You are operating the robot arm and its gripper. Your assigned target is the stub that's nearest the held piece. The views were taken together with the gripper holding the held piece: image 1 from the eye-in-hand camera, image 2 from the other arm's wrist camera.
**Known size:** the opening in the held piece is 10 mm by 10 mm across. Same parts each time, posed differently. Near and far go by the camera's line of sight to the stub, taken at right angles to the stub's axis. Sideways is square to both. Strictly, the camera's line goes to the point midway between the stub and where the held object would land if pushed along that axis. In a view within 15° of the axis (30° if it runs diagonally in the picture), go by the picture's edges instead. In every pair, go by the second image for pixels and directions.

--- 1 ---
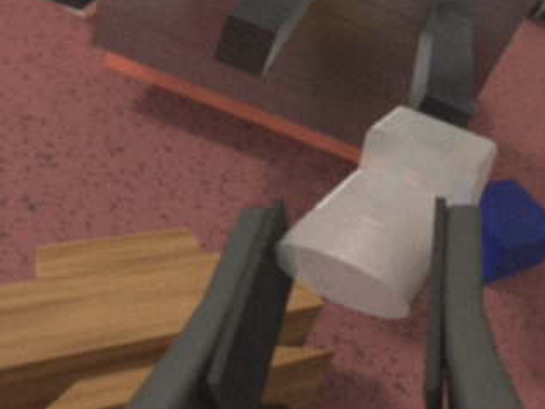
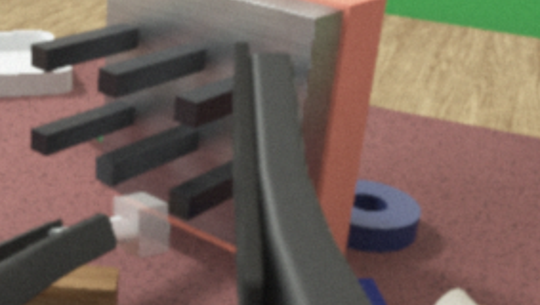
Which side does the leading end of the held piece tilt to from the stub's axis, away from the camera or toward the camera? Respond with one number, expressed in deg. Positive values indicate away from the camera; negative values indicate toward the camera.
-14
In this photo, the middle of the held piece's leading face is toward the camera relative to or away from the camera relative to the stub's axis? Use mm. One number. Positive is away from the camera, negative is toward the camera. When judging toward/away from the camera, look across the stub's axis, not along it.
1
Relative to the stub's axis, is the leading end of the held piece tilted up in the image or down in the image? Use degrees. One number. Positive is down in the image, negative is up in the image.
13
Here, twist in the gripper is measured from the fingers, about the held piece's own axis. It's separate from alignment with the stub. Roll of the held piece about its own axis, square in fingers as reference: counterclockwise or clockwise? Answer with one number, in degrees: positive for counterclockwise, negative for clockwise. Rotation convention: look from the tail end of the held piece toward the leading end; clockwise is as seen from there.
-17
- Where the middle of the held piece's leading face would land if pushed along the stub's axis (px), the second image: (179, 210)
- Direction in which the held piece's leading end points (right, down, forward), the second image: [0.84, -0.14, 0.53]

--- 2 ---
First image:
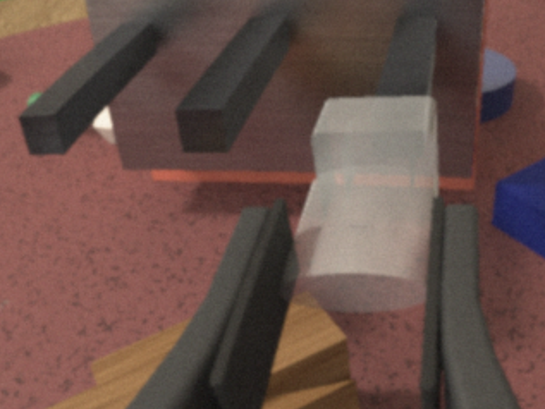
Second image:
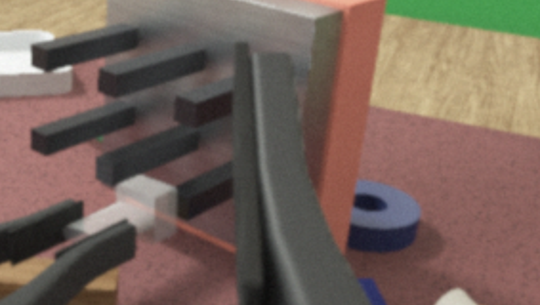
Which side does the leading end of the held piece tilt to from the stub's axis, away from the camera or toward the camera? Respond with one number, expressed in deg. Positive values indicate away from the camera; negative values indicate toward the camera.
0
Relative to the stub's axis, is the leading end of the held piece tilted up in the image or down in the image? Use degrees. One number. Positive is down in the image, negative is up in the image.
0
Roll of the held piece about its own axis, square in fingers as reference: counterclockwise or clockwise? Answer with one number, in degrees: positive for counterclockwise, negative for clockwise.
0
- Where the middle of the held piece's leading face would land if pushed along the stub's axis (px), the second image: (175, 195)
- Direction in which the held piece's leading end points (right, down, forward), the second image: [0.62, -0.26, 0.74]

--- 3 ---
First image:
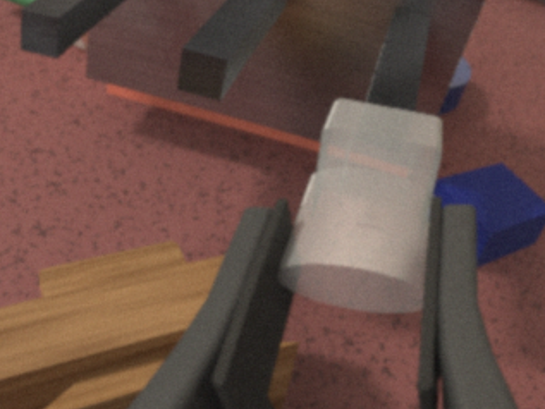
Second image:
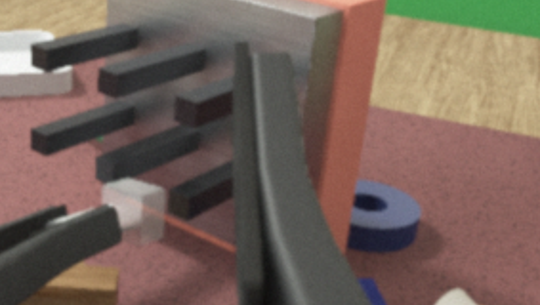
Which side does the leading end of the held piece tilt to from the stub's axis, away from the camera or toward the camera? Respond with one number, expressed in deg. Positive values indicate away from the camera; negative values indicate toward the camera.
4
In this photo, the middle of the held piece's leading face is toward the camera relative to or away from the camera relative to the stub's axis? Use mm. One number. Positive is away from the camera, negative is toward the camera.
-3
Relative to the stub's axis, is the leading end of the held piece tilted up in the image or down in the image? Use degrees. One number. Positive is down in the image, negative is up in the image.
5
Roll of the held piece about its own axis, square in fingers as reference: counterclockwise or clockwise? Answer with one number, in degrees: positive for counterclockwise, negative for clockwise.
-13
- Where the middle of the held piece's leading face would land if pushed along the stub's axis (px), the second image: (179, 191)
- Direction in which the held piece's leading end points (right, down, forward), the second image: [0.61, -0.16, 0.78]

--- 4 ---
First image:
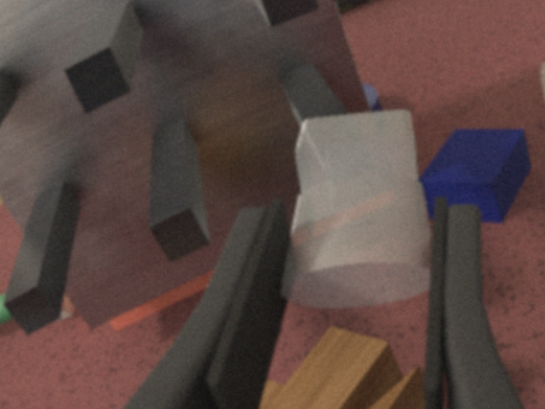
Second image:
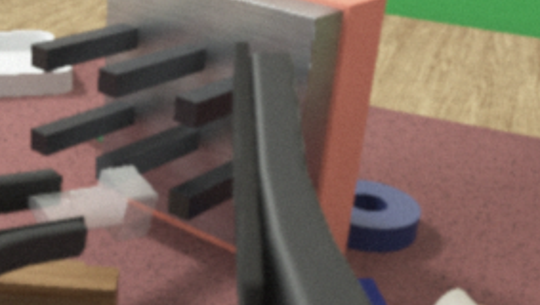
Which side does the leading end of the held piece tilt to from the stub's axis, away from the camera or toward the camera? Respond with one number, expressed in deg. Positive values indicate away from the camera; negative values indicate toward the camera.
-9
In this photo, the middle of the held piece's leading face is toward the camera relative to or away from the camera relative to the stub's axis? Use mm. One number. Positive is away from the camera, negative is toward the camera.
-6
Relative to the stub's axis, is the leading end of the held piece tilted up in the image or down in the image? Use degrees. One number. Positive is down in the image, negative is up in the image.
13
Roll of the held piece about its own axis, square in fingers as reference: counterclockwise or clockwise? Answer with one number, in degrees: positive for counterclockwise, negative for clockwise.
2
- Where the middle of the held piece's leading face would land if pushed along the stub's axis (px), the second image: (180, 181)
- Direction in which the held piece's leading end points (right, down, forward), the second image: [0.79, -0.09, 0.61]

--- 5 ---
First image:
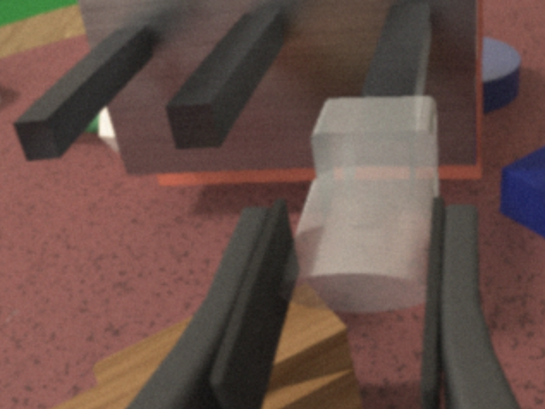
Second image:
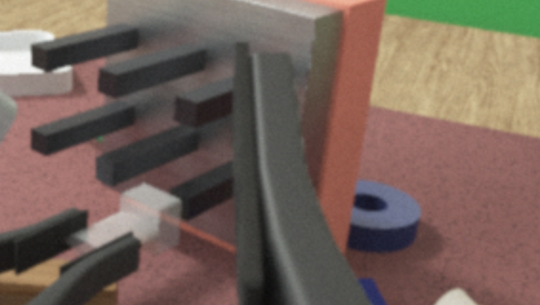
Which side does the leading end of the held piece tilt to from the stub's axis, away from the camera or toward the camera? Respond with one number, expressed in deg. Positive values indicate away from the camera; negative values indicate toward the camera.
0
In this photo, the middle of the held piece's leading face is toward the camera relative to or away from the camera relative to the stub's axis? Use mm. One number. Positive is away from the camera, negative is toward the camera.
0
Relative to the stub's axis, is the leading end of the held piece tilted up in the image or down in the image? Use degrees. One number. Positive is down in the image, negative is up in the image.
0
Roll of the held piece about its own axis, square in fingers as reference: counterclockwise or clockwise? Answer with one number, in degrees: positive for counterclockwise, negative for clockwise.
0
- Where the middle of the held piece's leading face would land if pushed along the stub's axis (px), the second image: (178, 205)
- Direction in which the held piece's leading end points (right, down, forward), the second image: [0.62, -0.26, 0.74]
